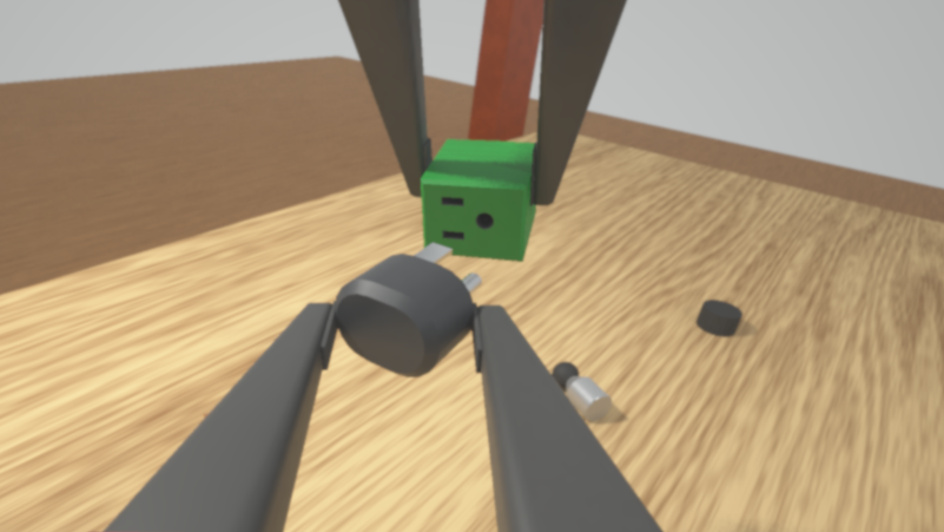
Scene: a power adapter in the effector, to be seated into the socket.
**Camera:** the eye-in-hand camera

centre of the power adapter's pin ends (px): (456, 273)
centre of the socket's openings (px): (467, 219)
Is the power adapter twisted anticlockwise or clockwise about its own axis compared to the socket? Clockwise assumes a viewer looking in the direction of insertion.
clockwise
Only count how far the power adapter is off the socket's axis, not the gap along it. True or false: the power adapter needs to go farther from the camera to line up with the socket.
True
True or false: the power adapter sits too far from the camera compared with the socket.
False
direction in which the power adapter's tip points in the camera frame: [0.53, -0.42, 0.73]
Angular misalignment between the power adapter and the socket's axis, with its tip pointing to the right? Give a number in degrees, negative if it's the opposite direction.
17
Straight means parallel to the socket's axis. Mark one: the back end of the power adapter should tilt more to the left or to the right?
right
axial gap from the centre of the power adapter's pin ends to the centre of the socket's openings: 41.1 mm
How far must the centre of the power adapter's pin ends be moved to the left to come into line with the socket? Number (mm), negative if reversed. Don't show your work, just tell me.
3.5
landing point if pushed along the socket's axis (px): (482, 210)
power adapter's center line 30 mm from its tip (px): (397, 319)
